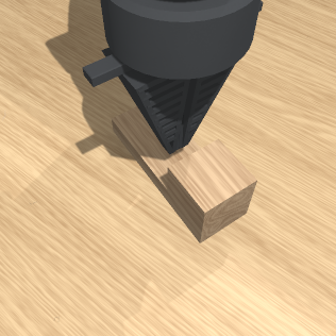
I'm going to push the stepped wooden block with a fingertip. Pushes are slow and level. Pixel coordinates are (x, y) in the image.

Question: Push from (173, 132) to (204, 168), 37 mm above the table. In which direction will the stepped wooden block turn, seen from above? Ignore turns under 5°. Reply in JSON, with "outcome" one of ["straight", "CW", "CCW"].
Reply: {"outcome": "straight"}
